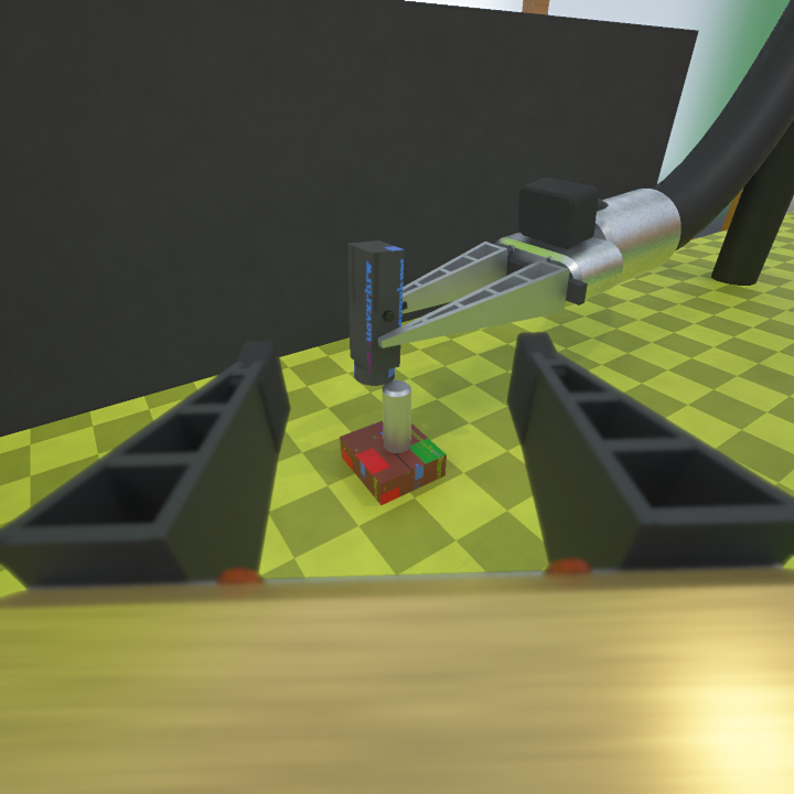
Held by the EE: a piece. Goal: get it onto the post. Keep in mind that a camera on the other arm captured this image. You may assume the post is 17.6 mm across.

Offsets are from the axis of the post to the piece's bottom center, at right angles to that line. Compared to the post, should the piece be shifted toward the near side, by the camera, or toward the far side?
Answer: Toward the near side, 8 mm.
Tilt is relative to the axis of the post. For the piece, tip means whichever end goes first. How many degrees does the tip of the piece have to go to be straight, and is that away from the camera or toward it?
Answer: 4°, away from the camera
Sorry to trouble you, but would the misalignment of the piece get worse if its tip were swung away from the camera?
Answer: No
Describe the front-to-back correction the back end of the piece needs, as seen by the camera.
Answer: Leaning toward the camera
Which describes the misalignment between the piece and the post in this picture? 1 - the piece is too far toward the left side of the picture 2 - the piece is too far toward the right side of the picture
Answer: 1
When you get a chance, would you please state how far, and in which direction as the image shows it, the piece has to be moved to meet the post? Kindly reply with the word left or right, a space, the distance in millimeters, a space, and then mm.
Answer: right 13 mm
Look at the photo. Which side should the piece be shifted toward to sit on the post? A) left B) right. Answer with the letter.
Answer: B
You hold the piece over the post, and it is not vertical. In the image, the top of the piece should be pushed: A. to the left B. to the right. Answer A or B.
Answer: A
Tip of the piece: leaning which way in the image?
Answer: Left
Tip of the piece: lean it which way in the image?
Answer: Right
